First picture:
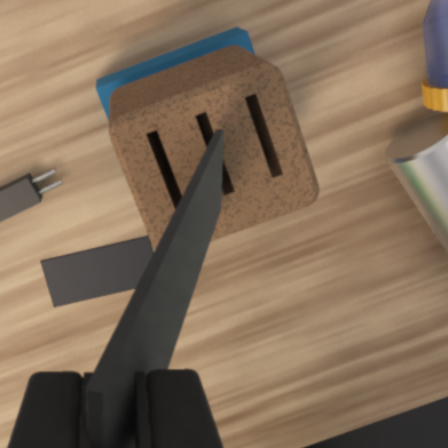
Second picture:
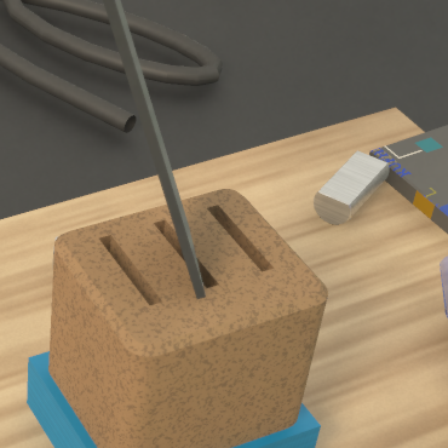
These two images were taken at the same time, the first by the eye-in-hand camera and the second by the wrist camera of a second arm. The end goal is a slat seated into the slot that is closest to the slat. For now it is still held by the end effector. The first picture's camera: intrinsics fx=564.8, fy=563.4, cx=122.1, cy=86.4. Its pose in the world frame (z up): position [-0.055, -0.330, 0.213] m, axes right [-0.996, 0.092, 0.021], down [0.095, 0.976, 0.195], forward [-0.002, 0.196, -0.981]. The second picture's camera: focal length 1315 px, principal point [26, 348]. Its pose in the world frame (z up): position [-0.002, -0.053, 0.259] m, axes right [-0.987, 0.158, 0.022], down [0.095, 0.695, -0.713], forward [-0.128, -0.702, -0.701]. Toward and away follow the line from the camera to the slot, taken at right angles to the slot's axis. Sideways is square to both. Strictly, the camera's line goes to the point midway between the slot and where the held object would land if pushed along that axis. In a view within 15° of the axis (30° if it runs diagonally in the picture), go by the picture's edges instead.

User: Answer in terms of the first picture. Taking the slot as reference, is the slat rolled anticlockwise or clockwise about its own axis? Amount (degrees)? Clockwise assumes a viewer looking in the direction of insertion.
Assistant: 20° clockwise
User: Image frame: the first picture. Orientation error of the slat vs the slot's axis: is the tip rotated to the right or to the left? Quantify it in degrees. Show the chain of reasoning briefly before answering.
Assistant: Tip at [218, 169]
50 mm back along its center line: [182, 260]
If it were straight, that would be at [266, 255]
The difference has a component of 76.5 px to the left
At about 5.01 px/mm, that's 76.5 / 5.01 = 15.3 mm
Its tail end leans asin(15.3 / 50) = 18° that way, so its tip points to the right
=> 18° right
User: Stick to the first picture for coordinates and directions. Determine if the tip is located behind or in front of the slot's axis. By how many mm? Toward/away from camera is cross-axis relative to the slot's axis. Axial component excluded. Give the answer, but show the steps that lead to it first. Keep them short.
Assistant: The first picture: tip at [218, 169], slot at [215, 154]
The second picture: tip at [192, 261], slot at [185, 253]
Let g be the gap along the axis, d the offset away from the first picture's camera, and s the offset to the right in the first picture
s ≈ -1.3 mm
In the first picture it looks 4.2 mm out along the axis: 0.36 g + 0.93 d + 0.01 s = 4.2
In the second picture it looks -1.8 mm out along the axis: 0.77 g - 0.46 d + 0.44 s = -1.8
Solving: g = 0.9 mm, d = 4.2 mm
=> 4.2 mm behind
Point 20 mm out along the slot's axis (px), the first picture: [229, 179]
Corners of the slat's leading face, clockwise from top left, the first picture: [216, 128], [223, 129], [221, 209], [214, 208]
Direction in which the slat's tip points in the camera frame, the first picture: [0.31, -0.23, 0.92]
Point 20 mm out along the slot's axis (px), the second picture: [195, 184]
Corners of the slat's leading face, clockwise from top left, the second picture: [180, 227], [188, 225], [206, 297], [197, 300]
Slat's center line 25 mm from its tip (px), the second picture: [168, 183]
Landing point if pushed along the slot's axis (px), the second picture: [192, 264]
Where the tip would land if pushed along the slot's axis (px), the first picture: [218, 168]
